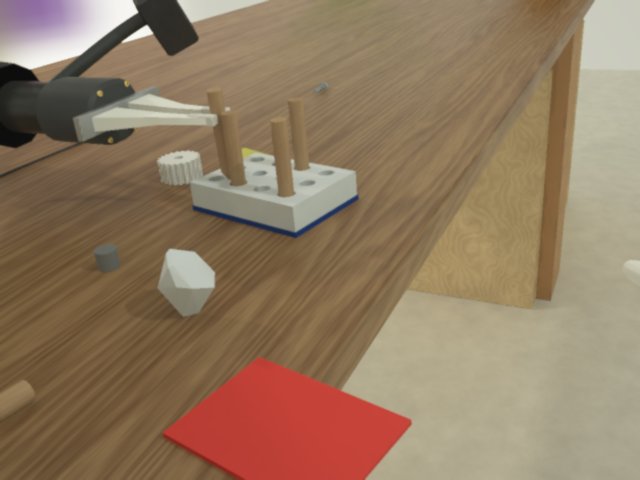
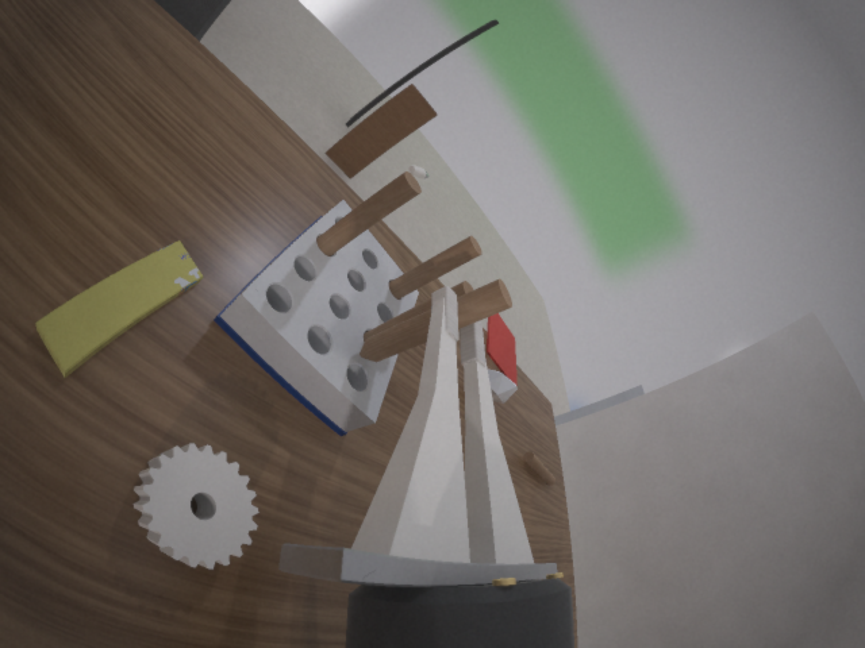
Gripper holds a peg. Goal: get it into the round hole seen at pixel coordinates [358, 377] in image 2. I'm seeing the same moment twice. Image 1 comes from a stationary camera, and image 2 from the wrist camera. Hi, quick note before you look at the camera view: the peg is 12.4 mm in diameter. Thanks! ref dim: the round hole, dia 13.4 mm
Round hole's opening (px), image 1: [216, 178]
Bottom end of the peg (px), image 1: [229, 178]
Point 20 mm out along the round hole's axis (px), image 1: [213, 155]
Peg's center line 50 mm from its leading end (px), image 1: [219, 121]
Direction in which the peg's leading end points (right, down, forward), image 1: [0.10, 0.87, 0.48]
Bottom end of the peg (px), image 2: [362, 354]
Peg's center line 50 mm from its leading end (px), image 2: [450, 316]
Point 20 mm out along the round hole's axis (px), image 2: [390, 363]
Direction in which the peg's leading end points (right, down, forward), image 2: [-0.83, 0.36, 0.42]
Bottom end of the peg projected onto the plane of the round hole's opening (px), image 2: [361, 354]
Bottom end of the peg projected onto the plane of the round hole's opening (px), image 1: [230, 179]

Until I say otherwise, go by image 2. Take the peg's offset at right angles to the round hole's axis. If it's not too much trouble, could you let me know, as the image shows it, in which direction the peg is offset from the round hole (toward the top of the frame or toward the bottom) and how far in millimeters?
Toward the top of the frame, 9 mm

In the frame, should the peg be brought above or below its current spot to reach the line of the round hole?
Below

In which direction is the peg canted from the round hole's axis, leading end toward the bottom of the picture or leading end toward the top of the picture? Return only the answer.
Up

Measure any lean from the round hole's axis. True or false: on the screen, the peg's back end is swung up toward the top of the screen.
False

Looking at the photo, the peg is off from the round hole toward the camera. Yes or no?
No

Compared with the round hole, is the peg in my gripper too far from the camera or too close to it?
It's too far from the camera.

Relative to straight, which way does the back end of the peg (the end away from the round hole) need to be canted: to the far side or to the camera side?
Camera side

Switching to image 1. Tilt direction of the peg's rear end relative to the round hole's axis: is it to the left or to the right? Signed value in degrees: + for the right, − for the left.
-2

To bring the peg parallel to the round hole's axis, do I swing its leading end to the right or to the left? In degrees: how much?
Left, 2°
